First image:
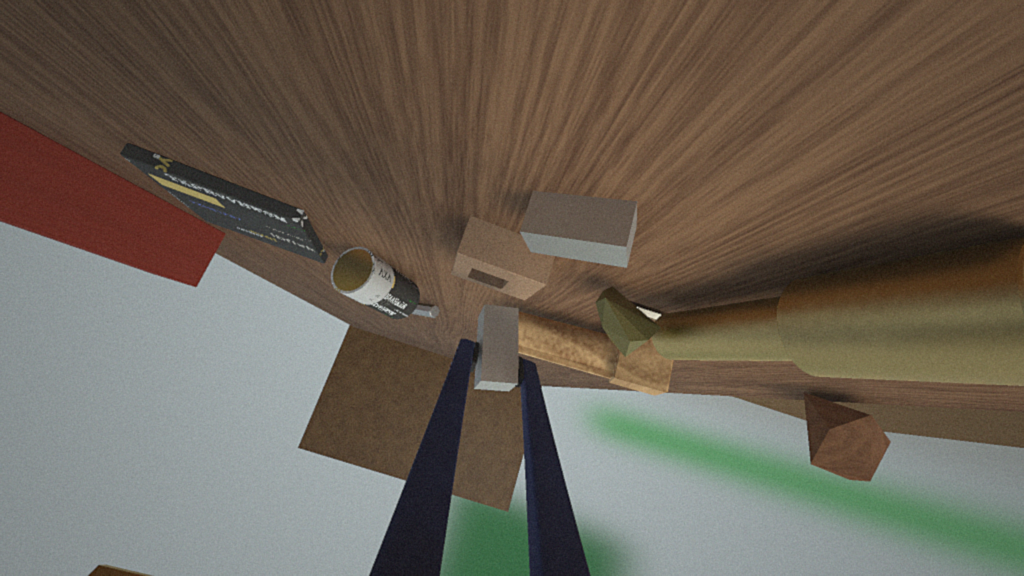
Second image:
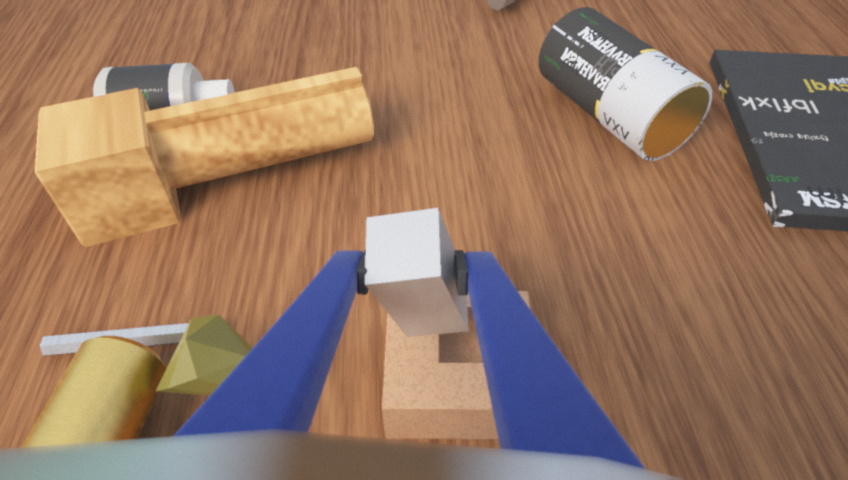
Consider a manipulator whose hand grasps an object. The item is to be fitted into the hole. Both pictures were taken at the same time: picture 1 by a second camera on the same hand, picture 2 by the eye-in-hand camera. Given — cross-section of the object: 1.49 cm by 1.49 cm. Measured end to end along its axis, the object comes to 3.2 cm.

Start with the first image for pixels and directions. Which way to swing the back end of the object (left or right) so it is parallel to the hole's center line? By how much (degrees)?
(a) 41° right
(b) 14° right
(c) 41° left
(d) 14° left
d

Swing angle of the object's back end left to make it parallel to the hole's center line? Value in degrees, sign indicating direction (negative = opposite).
14

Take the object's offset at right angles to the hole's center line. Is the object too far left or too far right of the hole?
right

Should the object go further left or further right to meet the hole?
left

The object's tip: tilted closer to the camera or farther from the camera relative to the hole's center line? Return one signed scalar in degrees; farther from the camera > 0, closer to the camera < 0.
13

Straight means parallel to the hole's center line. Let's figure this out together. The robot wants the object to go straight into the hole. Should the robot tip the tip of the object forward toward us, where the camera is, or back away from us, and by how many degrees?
Forward toward us, 13 degrees.
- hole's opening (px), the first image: [487, 279]
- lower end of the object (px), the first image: [497, 312]
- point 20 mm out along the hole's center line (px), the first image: [473, 321]
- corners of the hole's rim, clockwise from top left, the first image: [471, 267], [509, 281], [501, 289], [467, 277]
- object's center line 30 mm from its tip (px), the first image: [495, 380]
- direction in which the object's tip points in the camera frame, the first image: [0.02, -0.89, 0.45]
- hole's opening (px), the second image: [471, 334]
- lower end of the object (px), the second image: [436, 304]
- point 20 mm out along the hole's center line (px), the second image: [475, 286]
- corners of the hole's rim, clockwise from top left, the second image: [438, 307], [501, 307], [506, 363], [438, 362]
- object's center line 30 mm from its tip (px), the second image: [405, 250]
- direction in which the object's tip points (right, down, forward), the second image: [0.23, 0.45, 0.86]
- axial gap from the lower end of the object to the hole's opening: 13.0 mm
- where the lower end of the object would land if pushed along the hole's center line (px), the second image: [435, 334]
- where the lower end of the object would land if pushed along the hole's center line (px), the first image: [506, 285]

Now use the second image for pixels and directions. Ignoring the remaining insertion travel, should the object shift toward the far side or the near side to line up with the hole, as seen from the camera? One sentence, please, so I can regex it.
It should shift toward the far side.

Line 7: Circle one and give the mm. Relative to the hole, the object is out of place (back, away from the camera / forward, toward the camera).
Forward, toward the camera, 0.9 mm

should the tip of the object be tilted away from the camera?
no

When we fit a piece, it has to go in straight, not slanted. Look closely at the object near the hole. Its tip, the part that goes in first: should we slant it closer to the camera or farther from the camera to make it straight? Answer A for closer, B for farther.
A
